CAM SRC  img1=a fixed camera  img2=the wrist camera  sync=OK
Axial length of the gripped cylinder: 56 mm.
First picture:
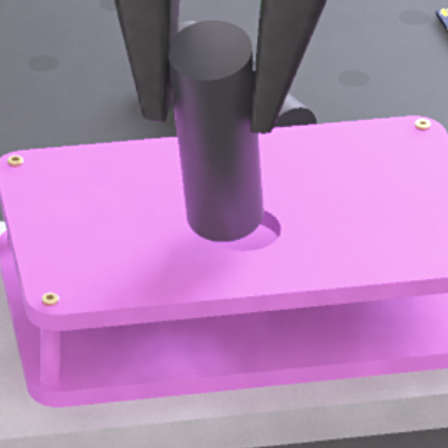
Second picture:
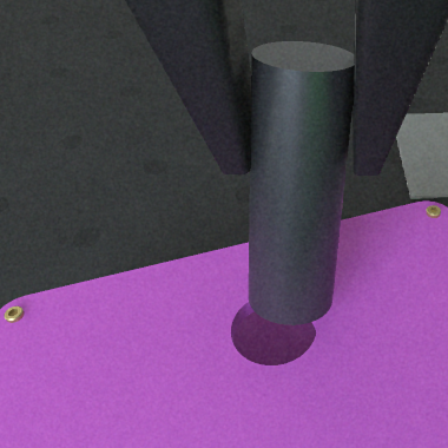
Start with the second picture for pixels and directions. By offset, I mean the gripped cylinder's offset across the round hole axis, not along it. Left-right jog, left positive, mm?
4.4 mm
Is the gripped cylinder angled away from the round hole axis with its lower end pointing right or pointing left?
Left
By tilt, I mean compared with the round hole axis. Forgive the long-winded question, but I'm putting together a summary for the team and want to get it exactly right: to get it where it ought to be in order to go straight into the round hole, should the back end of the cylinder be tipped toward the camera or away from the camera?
Toward
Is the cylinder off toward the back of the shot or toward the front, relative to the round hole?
Toward the back
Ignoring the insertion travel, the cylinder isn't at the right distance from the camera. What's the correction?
Bring it closer to the camera.
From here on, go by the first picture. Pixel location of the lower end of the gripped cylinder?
[225, 212]
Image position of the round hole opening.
[241, 227]
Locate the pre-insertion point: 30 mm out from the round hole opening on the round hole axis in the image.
[247, 126]
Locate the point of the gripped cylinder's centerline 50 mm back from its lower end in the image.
[211, 68]
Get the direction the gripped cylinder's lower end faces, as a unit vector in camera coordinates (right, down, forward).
[0.11, 0.60, 0.79]
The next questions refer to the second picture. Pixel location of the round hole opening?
[274, 327]
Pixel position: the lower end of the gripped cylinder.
[290, 296]
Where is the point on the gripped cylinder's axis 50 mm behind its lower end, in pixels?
[303, 86]
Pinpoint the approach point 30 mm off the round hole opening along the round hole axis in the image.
[264, 239]
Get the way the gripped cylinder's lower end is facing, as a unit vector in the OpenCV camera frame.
[-0.08, 0.87, 0.49]
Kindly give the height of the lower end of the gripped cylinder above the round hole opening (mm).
6.7 mm
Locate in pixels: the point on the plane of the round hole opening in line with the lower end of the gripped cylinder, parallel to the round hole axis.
[291, 314]
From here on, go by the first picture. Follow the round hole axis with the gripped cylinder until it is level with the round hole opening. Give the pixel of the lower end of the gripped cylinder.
[223, 234]
